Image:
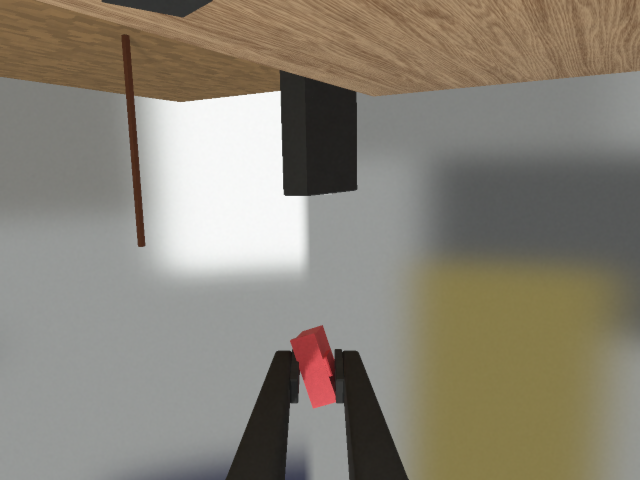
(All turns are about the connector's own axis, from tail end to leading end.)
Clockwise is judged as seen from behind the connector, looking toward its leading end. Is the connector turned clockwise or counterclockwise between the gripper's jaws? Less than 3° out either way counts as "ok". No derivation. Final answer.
counterclockwise

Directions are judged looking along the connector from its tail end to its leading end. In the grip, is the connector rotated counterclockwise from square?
yes

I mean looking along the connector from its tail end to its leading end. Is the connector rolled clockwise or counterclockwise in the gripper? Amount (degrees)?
19° counterclockwise

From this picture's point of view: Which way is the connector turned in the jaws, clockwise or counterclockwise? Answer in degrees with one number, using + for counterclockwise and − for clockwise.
19
